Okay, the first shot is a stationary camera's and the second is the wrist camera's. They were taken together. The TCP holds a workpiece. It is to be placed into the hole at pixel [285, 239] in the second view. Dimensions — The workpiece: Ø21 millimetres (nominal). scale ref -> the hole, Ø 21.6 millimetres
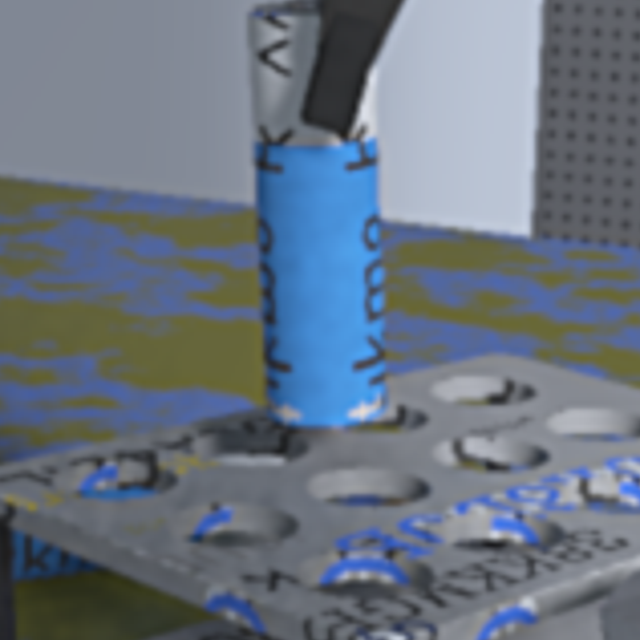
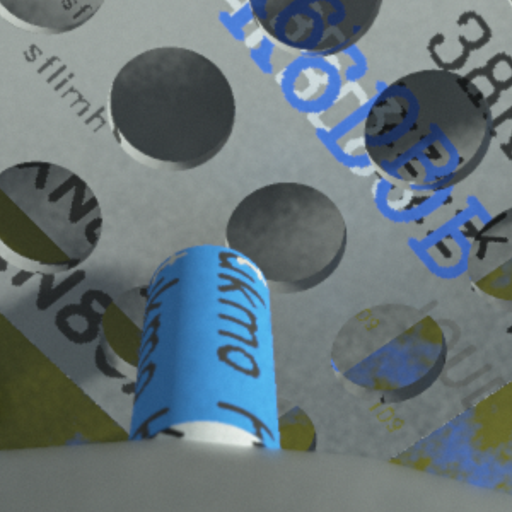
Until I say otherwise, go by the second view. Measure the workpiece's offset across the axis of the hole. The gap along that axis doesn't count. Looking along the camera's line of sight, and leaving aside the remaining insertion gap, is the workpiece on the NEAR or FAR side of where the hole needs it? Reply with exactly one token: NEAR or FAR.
FAR
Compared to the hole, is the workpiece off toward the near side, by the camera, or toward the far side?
Toward the far side, 6.5 mm.
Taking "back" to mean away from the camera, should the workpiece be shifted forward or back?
forward
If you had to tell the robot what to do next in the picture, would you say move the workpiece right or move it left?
I'd say move it right.
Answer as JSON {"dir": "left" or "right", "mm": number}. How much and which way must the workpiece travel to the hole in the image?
{"dir": "right", "mm": 13.7}
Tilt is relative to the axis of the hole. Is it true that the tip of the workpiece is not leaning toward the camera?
No
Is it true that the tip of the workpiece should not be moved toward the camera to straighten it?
Yes
